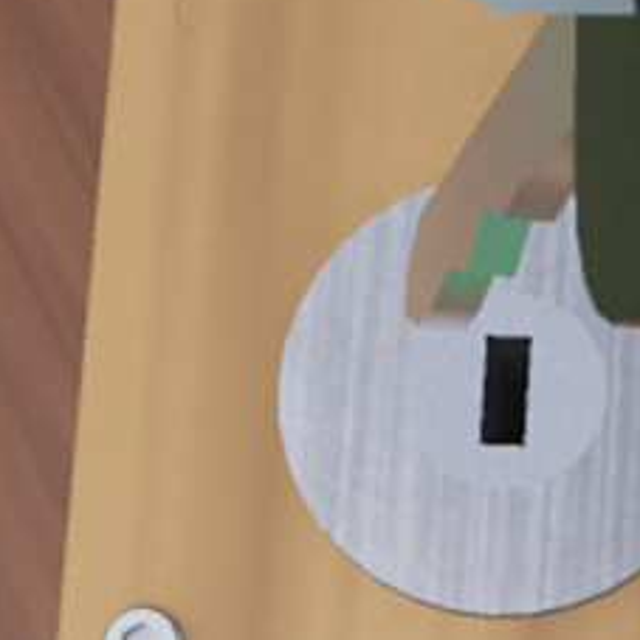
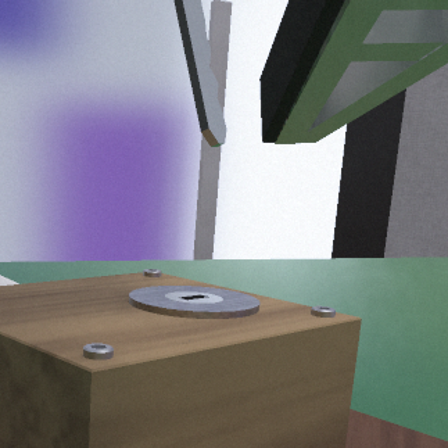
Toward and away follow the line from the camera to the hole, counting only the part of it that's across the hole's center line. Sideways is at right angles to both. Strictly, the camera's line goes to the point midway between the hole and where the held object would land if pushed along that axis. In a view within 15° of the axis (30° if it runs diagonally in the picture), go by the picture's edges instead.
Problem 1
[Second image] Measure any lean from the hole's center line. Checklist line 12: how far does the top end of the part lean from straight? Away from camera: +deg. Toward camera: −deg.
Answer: 13°

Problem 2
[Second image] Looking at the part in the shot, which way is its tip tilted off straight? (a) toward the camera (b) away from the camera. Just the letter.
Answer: a

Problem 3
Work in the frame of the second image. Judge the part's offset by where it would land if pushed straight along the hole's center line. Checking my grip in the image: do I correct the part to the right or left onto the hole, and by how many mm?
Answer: Left, 2.7 mm

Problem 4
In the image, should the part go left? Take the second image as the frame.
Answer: Yes

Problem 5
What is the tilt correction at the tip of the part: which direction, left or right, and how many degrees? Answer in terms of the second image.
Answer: Left, 16°

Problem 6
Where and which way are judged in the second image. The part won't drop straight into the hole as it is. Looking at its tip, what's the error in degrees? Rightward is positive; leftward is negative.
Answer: +16°

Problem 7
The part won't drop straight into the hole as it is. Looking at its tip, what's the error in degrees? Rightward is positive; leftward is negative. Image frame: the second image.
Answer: +16°

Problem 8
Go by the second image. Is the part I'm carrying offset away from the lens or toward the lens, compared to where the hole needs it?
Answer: It's offset away from the lens.

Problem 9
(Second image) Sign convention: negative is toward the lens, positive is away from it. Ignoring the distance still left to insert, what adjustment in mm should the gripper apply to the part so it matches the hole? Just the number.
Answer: -3.0
